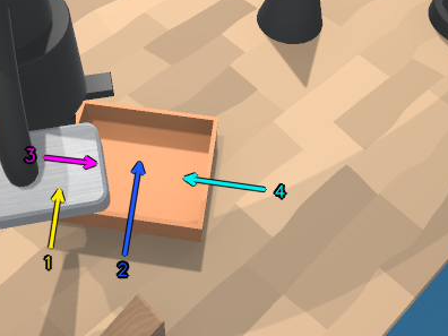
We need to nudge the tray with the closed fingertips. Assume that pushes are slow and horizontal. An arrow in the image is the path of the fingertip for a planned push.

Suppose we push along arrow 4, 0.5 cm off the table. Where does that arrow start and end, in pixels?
From [264, 189] to [185, 178]

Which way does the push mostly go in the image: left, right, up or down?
left

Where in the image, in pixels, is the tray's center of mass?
[138, 170]

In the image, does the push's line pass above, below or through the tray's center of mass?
Through it

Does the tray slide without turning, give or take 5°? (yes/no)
yes
